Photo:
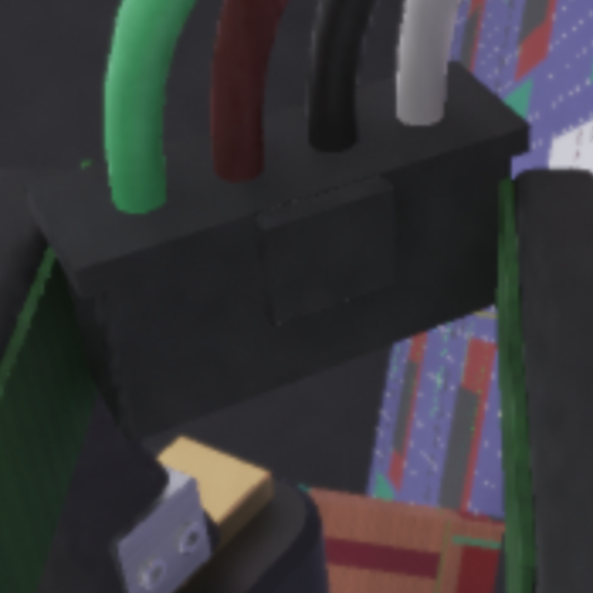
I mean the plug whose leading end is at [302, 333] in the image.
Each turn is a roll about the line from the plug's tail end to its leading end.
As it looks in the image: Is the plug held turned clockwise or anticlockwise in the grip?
Anticlockwise
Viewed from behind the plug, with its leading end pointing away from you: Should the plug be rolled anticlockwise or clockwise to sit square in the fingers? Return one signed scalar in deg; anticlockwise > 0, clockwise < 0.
-31
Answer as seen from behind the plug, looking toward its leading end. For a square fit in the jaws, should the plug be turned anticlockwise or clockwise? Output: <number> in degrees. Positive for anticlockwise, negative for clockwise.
-31
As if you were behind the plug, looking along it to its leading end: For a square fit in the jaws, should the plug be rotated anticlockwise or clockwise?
Clockwise
